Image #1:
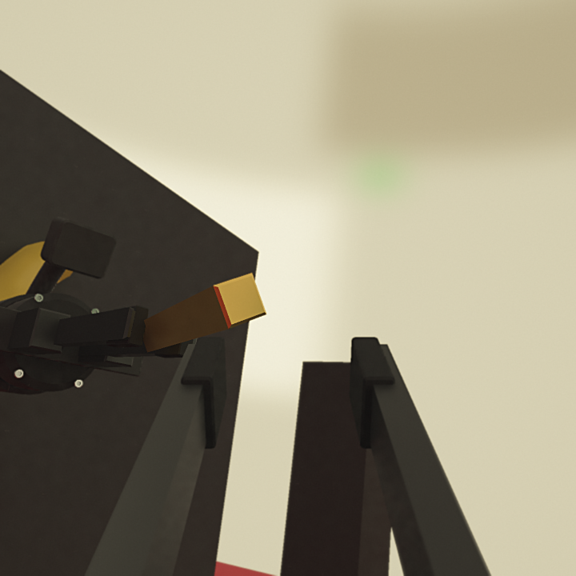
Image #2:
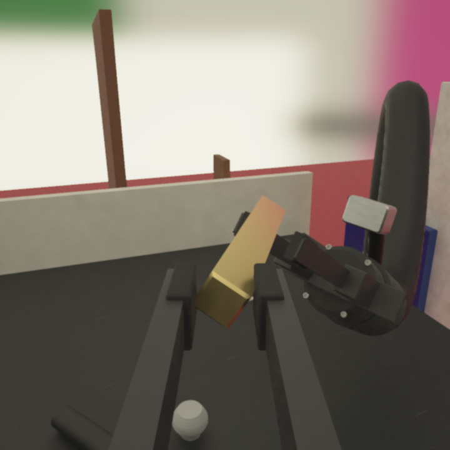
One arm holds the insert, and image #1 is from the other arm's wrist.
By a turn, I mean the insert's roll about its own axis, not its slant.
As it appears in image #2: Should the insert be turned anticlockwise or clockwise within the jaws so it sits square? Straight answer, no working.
anticlockwise

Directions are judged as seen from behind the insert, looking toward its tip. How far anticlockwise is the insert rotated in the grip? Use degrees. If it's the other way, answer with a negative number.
-31

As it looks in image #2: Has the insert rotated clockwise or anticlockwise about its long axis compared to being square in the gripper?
clockwise

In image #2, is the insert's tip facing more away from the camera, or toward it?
away
